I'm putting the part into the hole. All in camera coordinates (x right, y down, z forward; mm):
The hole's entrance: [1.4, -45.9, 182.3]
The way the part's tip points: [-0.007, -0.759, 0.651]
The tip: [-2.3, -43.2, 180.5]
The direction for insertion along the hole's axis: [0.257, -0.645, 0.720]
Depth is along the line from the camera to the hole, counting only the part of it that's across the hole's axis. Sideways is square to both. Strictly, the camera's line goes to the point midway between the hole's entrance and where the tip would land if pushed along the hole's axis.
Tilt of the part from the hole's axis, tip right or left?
Left
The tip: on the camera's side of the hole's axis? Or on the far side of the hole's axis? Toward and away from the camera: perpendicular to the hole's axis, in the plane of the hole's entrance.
Far side
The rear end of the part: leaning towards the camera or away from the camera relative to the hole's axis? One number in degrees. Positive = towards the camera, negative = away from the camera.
-0.2
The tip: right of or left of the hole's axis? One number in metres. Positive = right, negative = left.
-0.0022
